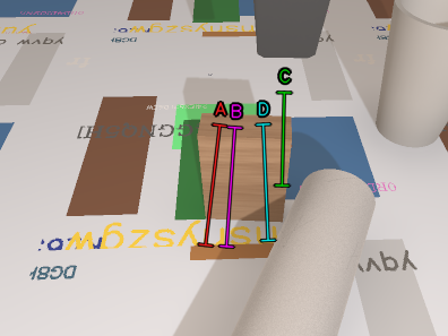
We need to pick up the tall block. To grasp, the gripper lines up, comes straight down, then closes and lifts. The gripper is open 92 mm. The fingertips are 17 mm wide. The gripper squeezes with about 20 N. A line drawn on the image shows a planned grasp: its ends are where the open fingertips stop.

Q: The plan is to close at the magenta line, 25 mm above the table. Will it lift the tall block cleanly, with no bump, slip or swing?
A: Yes.
